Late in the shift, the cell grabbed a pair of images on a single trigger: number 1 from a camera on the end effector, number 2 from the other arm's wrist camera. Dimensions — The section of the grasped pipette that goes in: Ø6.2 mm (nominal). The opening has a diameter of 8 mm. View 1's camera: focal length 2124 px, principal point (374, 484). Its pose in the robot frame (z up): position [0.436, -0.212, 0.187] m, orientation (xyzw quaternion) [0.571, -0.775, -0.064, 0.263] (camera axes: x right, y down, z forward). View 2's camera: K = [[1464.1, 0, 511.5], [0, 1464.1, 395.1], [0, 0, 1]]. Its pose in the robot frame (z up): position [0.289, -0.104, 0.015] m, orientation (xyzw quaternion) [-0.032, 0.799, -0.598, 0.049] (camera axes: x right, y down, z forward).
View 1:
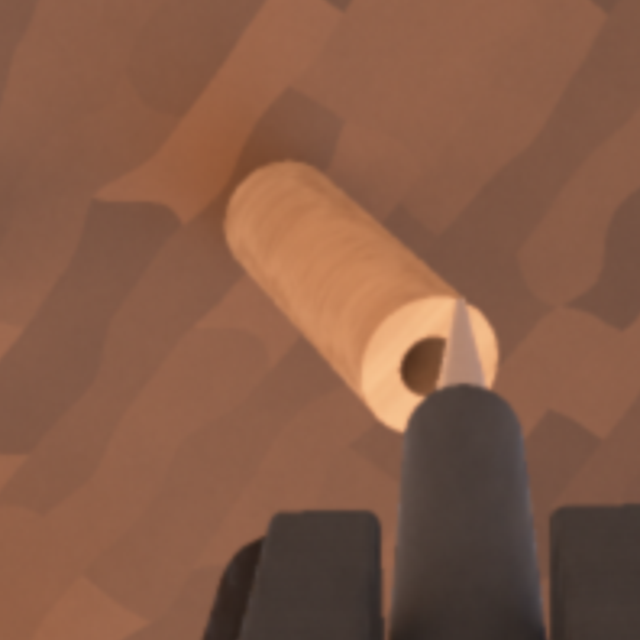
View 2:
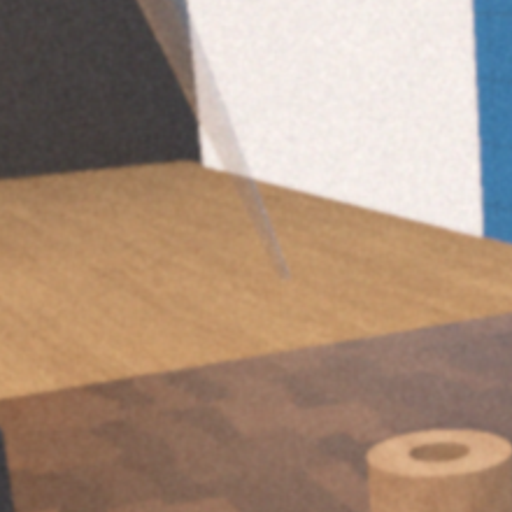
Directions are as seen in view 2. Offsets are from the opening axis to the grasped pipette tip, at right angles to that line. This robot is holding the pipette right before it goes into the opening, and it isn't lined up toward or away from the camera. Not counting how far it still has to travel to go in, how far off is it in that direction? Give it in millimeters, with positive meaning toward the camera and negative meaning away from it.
-2.6 mm
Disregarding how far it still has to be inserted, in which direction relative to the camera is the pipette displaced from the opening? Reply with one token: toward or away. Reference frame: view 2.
away
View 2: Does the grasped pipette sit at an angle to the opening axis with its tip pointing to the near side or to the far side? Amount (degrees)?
far side, 16°
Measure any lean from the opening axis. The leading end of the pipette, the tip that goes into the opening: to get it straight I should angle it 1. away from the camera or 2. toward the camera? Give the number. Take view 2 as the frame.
2
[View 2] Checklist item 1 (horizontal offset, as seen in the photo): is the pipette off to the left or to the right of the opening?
Left
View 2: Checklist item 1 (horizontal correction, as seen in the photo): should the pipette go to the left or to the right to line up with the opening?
Right
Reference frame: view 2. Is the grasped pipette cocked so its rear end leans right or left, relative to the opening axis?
left
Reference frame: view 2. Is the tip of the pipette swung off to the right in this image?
Yes.
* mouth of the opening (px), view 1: (430, 366)
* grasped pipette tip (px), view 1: (460, 303)
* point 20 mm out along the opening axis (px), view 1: (491, 427)
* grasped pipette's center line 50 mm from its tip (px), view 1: (462, 425)
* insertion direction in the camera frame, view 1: [-0.33, -0.40, 0.85]
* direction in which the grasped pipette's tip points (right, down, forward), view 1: [0.03, -0.30, 0.95]
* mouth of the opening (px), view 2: (439, 452)
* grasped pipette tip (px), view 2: (285, 278)
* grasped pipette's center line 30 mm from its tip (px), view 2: (184, 51)
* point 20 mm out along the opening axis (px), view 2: (430, 295)
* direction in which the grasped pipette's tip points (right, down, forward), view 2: [0.29, 0.79, 0.54]
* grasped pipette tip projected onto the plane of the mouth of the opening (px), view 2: (300, 455)
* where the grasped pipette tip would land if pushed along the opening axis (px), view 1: (391, 241)
